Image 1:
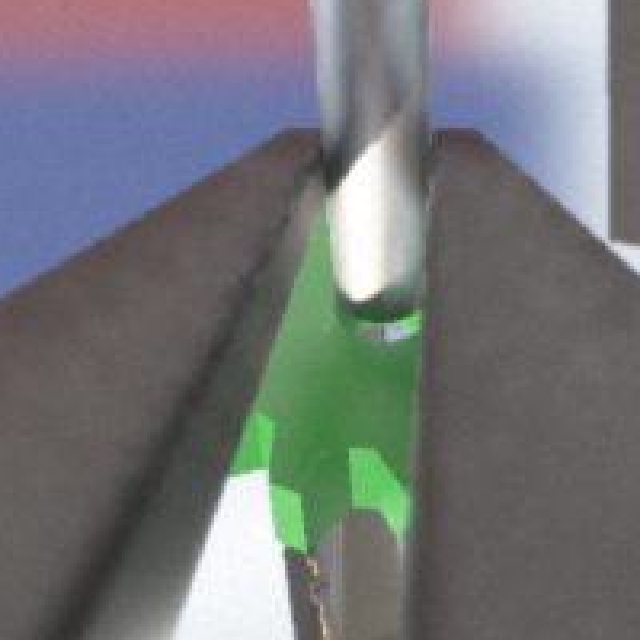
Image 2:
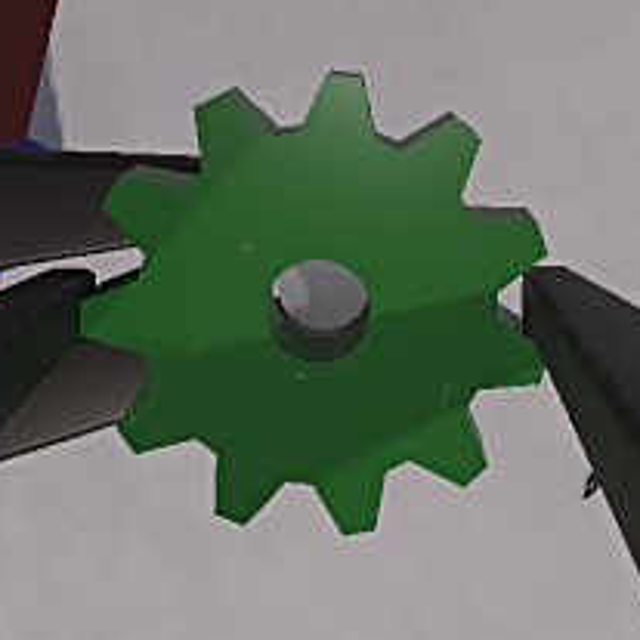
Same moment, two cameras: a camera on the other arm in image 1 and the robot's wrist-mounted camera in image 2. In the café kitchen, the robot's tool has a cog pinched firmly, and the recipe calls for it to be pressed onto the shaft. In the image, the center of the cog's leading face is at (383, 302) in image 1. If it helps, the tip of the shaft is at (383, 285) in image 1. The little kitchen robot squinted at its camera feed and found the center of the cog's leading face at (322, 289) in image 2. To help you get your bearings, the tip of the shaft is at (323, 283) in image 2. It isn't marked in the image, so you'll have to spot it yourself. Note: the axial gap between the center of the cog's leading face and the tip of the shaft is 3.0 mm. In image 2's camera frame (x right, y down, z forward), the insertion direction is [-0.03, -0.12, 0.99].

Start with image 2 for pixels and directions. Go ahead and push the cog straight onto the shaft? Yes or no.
Yes. It's lined up and straight, so guide it straight on.
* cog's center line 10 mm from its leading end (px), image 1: (386, 358)
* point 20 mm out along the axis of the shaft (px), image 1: (388, 393)
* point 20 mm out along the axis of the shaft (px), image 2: (315, 326)
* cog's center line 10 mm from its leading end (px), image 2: (318, 310)
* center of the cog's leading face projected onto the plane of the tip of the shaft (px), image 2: (323, 283)
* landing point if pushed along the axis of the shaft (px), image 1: (383, 285)
